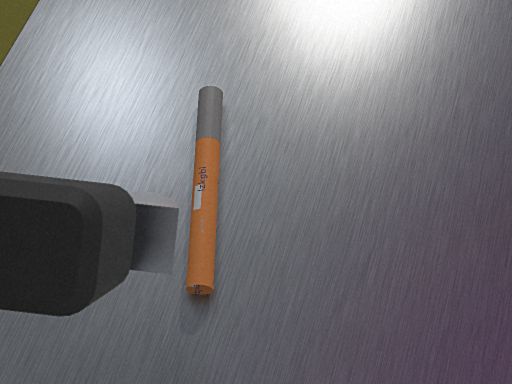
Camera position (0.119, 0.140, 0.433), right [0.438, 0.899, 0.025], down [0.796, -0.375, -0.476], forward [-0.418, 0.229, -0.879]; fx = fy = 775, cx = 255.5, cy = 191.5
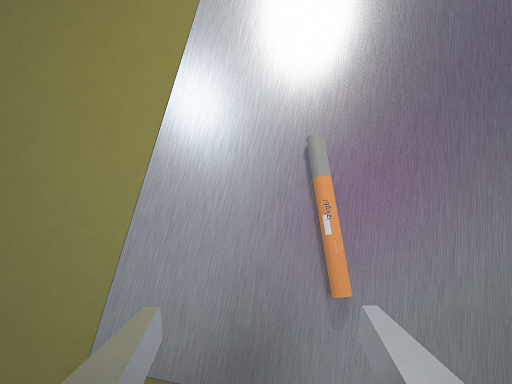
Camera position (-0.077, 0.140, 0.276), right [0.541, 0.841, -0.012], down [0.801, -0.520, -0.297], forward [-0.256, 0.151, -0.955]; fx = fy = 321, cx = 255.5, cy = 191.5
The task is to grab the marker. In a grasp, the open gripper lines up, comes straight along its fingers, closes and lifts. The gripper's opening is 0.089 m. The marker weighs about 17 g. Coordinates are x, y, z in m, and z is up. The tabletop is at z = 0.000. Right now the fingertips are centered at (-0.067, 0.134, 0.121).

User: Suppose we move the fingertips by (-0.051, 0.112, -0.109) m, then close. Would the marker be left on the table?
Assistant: No
